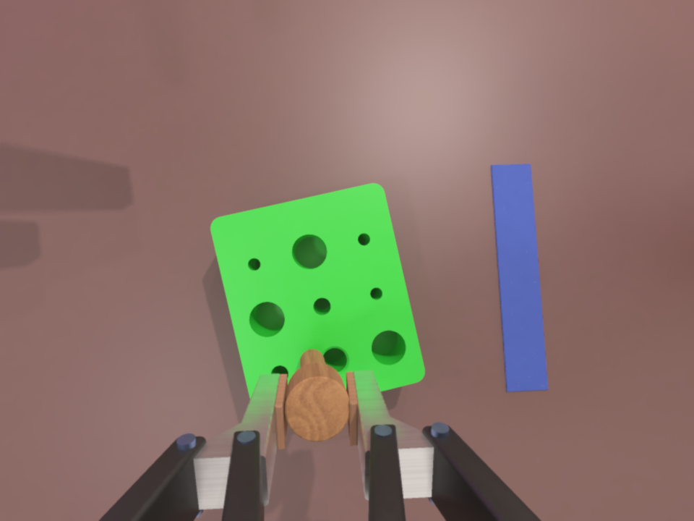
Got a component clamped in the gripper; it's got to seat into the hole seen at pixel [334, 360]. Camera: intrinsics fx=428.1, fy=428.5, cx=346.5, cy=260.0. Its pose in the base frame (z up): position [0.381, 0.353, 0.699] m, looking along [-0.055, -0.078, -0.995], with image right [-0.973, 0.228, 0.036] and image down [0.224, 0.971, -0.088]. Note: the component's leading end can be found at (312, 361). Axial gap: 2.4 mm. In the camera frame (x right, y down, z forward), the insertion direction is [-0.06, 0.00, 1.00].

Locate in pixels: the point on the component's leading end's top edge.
(312, 349)
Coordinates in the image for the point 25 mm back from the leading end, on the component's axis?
(313, 376)
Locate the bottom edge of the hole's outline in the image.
(334, 373)
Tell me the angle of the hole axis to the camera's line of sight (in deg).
13
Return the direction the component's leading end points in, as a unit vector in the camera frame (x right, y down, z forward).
[-0.11, 0.00, 0.99]
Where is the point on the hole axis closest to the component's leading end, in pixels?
(334, 362)
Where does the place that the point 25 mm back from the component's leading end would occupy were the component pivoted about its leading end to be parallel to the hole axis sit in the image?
(310, 376)
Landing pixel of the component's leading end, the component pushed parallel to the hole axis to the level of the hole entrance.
(312, 359)
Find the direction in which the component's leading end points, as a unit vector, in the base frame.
[0.05, -0.10, -0.99]
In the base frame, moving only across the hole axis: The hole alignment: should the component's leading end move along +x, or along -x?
-x
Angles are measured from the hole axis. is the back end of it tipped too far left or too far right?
right
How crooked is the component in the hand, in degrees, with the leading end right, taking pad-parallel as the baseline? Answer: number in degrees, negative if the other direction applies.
-3
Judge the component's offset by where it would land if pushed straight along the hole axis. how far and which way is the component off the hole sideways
10.2 mm left
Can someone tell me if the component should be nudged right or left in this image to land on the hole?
It should be nudged right.
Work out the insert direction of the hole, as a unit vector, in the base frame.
[0.00, -0.09, -1.00]
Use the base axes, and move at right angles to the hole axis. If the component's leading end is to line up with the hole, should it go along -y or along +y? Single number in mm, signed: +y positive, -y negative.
+2.9
